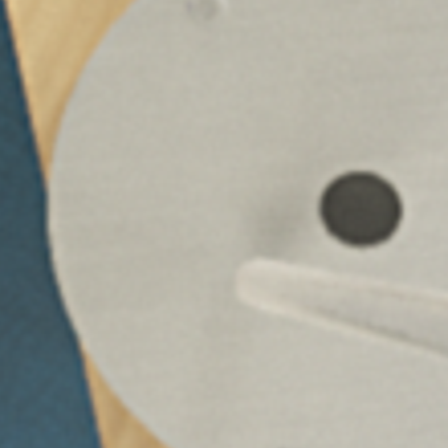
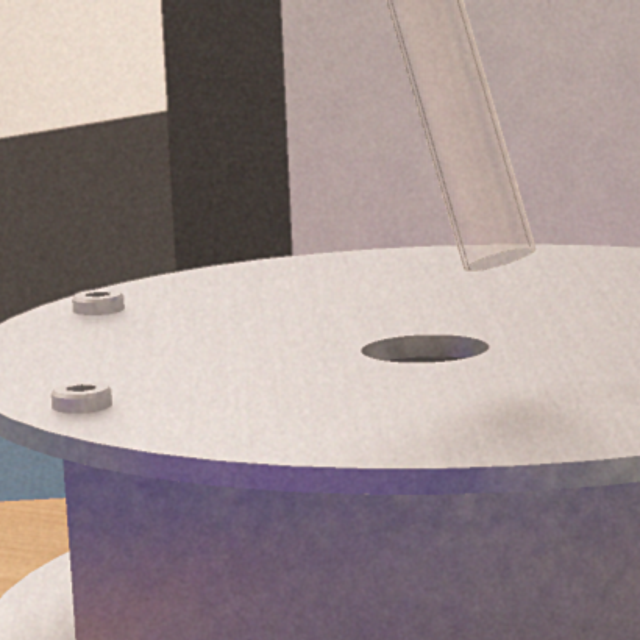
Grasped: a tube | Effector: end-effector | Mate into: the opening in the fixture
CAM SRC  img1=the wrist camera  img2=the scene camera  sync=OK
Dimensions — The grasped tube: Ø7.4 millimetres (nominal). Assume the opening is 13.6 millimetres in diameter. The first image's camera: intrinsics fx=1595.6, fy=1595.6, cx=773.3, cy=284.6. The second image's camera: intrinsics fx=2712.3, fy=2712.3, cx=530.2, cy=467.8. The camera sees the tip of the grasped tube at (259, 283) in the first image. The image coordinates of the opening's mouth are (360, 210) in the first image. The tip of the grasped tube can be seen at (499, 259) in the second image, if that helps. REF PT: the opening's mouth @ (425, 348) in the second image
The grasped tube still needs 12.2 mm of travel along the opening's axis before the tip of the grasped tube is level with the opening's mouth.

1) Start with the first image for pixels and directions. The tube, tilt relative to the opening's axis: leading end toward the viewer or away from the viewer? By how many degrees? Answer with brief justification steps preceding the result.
Leading end at (259, 283)
50 mm back along its center line: (359, 306)
If it were straight, that would be at (215, 415)
The difference has a component of 122.5 px toward the viewer
At about 7.22 px/mm, that's 122.5 / 7.22 = 17.0 mm
Its tail end leans asin(17.0 / 50) = 20° that way, so its leading end points away from the viewer
So: 20° away
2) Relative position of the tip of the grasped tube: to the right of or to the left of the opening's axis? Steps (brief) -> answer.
Leading end at (259, 283), opening at (360, 210)
Gap along the axis ≈ 12.2 mm
Pushed straight in, it lands at (267, 258)
Its miss has a component of 78.1 px to the left
Scale that way ≈ 6.37 px/mm
Offset = 78.1 / 6.37 = 12.3 mm
So: left
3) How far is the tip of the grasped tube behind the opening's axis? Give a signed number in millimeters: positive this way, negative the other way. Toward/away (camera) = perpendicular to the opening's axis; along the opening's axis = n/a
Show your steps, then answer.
The first image: leading end at (259, 283), opening at (360, 210)
The second image: leading end at (499, 259), opening at (425, 348)
Let g be the gap along the axis, d the offset away from the first image's camera, and s the offset to the right in the first image
s ≈ -12.3 mm
In the first image it looks 14.0 mm out along the axis: 0.3 g + 0.95 d + 0.07 s = 14.0
In the second image it looks 8.5 mm out along the axis: 0.98 g - 0.07 d + 0.21 s = 8.5
Solving: g = 12.2 mm, d = 11.8 mm
So: 11.8
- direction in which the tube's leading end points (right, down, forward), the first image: [-0.53, -0.06, 0.84]
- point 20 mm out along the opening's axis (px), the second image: (419, 159)
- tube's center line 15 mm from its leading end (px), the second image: (458, 116)
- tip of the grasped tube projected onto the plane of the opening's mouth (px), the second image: (502, 379)
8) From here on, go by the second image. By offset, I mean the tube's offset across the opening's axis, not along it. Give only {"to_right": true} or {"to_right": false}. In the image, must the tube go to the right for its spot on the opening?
{"to_right": false}
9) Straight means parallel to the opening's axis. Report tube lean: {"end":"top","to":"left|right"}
{"end":"top","to":"left"}
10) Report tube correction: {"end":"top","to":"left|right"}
{"end":"top","to":"right"}
